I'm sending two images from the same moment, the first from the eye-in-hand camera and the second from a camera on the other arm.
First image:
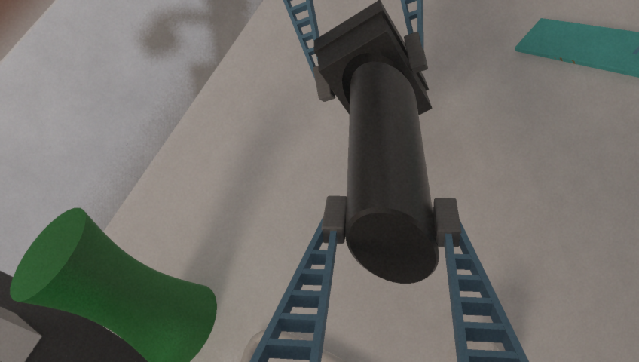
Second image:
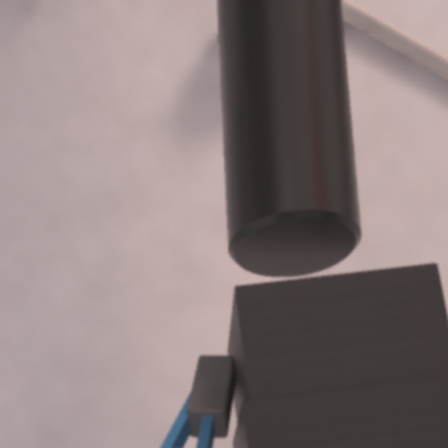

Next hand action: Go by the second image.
Tilt the gripped oval peg's tail end 5° left, pivoting on its tip. Shift the gripped oval peg 3.2 mm right and 3.1 mm to the far side. Then guide it straight in.
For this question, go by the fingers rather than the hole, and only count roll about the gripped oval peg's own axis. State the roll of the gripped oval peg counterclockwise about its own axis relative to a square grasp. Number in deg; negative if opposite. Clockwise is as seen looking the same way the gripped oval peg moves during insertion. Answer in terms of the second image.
30
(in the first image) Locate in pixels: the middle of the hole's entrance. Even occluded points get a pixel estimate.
(376, 90)
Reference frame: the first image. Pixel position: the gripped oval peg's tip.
(383, 95)
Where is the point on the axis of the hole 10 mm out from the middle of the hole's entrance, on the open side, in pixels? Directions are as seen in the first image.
(378, 100)
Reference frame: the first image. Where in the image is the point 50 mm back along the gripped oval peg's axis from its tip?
(387, 161)
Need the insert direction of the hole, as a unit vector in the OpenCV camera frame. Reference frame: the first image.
[-0.01, -0.61, 0.79]
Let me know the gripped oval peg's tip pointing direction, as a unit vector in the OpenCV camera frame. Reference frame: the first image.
[0.06, -0.64, 0.76]
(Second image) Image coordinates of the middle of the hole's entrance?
(319, 310)
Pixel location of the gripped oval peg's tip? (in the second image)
(294, 250)
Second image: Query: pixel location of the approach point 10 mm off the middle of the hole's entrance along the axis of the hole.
(312, 264)
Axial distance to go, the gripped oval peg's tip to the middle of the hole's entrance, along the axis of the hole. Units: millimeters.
12.6 mm
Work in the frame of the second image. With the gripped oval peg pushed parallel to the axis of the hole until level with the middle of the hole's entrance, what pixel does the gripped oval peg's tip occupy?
(303, 309)
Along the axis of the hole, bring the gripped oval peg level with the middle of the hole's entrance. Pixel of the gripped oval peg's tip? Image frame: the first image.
(380, 82)
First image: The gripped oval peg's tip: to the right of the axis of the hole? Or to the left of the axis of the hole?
right
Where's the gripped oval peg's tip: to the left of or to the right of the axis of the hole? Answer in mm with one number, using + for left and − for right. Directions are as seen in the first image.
-2.7
